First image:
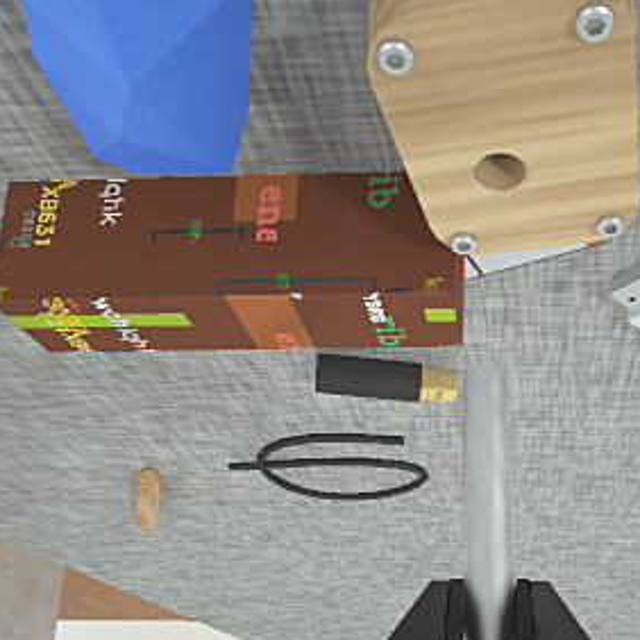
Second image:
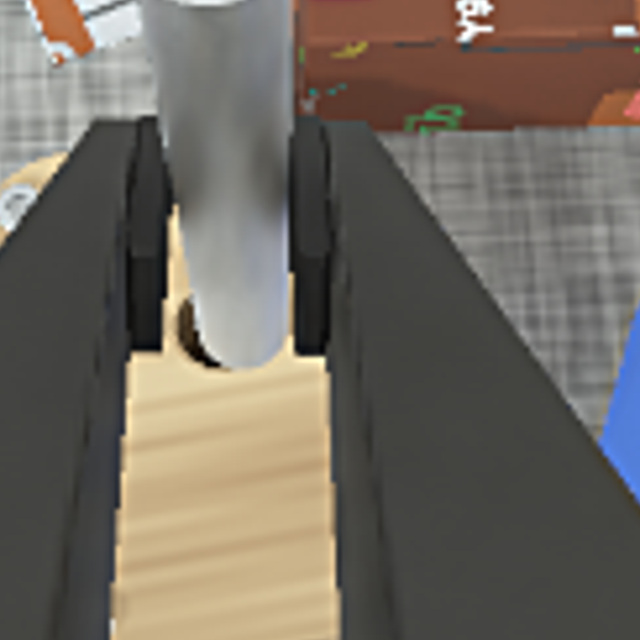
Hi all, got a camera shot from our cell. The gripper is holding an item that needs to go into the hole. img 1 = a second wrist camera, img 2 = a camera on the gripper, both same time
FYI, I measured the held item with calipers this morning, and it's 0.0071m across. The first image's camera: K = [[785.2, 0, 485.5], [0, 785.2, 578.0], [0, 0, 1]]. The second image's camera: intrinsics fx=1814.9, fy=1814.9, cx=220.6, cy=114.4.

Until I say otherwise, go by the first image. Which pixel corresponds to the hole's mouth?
[500, 175]
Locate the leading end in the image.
[485, 374]
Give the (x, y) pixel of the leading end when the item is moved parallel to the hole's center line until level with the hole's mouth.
[488, 127]
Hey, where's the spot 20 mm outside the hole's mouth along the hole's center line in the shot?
[499, 277]
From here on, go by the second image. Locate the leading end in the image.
[242, 325]
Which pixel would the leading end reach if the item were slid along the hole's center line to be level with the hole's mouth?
[238, 426]
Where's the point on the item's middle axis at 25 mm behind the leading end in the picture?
[234, 232]
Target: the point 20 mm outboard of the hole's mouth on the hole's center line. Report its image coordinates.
[219, 272]
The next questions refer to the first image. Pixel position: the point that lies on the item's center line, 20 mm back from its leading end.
[487, 502]
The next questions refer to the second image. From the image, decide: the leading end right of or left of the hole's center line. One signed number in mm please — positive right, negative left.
1.9
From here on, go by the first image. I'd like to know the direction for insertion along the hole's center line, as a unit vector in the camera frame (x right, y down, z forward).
[0.01, -0.97, 0.23]
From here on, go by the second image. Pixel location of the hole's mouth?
[219, 323]
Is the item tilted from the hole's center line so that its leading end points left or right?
Right
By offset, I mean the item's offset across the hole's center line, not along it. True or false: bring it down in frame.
False
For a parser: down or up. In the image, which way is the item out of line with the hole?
down
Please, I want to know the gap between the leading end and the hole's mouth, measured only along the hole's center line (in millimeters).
43.6
